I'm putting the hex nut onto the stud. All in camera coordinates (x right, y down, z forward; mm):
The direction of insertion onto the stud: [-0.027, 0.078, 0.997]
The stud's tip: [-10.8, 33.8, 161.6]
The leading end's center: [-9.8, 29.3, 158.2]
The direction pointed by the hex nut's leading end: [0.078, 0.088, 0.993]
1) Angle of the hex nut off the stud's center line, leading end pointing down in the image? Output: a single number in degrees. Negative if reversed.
+1
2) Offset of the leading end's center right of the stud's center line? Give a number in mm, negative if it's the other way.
+0.9
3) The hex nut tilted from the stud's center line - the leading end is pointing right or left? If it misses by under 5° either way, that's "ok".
Right
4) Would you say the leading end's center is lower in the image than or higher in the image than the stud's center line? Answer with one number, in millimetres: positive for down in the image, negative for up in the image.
-4.2
